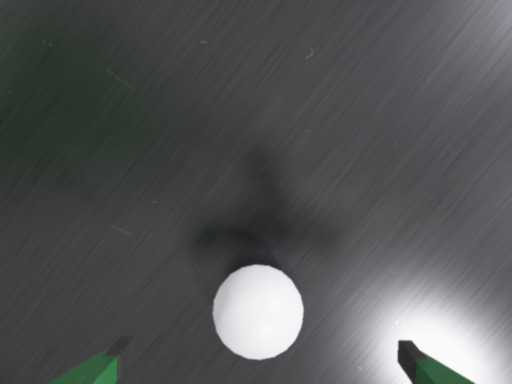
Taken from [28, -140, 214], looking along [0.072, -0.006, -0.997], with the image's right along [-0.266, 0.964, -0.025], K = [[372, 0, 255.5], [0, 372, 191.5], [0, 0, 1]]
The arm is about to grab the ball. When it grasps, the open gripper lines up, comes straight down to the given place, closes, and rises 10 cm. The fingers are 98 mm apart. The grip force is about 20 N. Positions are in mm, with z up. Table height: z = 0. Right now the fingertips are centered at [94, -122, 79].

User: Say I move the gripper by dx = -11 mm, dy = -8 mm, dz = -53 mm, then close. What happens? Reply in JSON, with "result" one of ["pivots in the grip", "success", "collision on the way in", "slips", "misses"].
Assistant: {"result": "slips"}

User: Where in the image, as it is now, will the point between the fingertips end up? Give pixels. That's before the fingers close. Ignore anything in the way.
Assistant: [255, 274]
